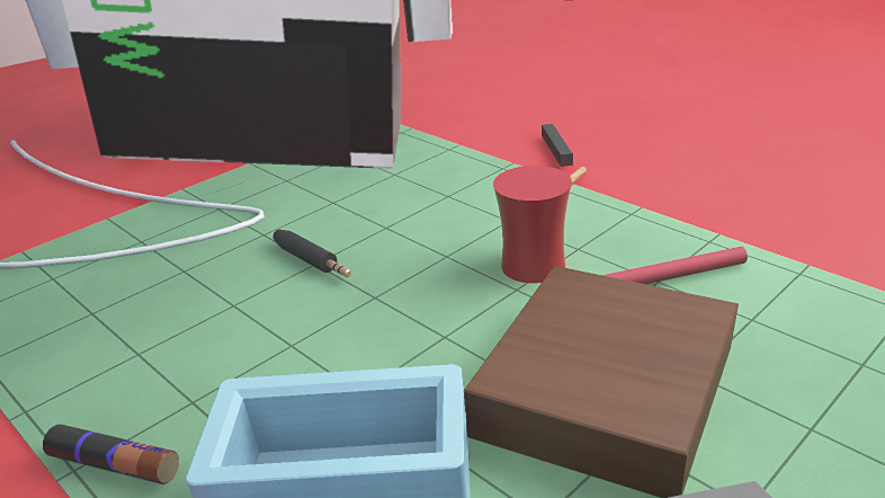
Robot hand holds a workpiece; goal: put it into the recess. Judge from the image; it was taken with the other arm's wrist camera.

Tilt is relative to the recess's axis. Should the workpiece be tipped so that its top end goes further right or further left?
left
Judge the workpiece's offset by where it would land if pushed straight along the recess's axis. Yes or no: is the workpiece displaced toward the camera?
Yes
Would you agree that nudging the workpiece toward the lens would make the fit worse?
Yes
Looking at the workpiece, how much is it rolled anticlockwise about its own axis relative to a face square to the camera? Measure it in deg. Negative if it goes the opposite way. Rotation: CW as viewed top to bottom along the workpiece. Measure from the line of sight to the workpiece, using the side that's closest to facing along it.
-14
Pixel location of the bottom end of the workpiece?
[262, 139]
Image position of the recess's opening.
[333, 419]
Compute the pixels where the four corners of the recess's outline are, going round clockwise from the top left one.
[241, 393], [436, 380], [435, 447], [218, 461]
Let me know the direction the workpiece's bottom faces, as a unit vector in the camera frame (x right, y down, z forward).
[-0.06, 0.82, 0.57]
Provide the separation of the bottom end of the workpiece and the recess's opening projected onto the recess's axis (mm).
82
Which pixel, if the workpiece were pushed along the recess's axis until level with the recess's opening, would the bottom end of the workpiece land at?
[329, 425]
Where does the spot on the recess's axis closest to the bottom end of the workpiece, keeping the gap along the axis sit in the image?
[269, 134]
